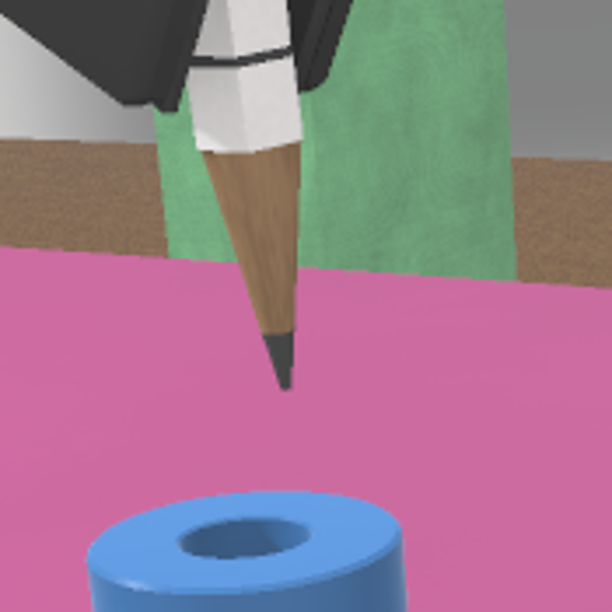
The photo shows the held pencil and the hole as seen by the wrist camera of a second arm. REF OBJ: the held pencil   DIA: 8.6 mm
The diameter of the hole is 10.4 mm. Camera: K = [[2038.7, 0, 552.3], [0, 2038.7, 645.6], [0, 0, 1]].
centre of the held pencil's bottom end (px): (286, 388)
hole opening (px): (245, 536)
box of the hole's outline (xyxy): [179, 516, 310, 557]
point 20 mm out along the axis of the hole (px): (220, 284)
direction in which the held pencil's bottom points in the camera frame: [0.07, 0.88, 0.47]
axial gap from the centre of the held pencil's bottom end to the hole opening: 12.1 mm
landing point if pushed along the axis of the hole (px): (299, 539)
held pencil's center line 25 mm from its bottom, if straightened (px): (255, 48)

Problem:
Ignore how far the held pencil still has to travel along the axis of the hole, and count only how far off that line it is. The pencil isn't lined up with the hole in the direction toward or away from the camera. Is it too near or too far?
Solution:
Too near

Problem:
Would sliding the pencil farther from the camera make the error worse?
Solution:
No

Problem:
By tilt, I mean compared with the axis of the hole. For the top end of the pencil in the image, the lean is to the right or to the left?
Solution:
left

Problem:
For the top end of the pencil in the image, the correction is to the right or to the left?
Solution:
right

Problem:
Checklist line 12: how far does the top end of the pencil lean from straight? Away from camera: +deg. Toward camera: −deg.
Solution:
-6°
